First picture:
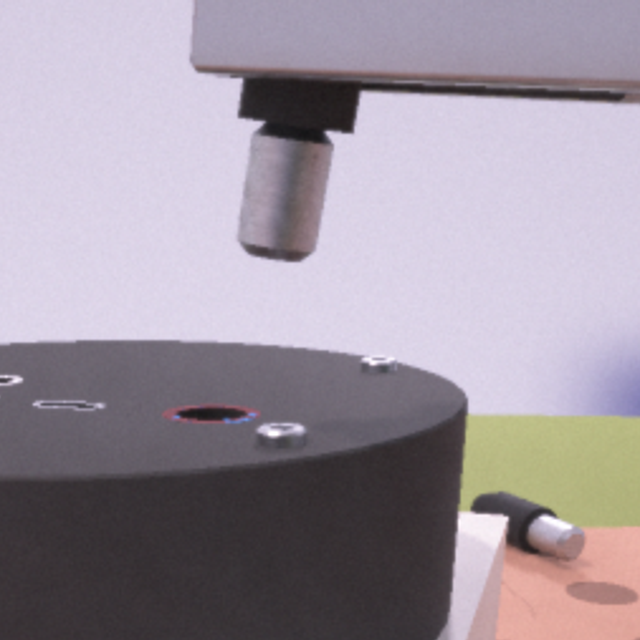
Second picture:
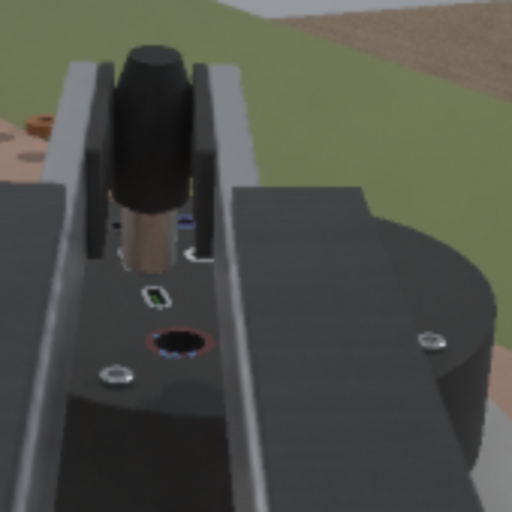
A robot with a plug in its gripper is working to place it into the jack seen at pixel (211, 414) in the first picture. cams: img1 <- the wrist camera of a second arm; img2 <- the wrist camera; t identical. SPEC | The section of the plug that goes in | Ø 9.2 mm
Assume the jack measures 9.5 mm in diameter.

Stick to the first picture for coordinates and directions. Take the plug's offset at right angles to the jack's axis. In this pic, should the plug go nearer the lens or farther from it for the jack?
Farther
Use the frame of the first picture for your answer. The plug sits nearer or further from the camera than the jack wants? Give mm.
Nearer, 10.8 mm.
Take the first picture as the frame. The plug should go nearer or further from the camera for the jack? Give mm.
Further, 10.8 mm.
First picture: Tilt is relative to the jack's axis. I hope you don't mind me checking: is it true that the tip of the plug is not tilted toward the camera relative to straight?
Yes
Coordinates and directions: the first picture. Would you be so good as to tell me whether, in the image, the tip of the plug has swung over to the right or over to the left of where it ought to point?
It has swung 8° over to the left.
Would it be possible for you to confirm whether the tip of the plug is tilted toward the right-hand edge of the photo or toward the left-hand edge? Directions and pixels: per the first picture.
It is tilted toward the left-hand edge.
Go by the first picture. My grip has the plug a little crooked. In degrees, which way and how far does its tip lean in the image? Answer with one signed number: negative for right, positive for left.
8°
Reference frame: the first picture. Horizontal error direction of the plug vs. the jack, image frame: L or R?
R
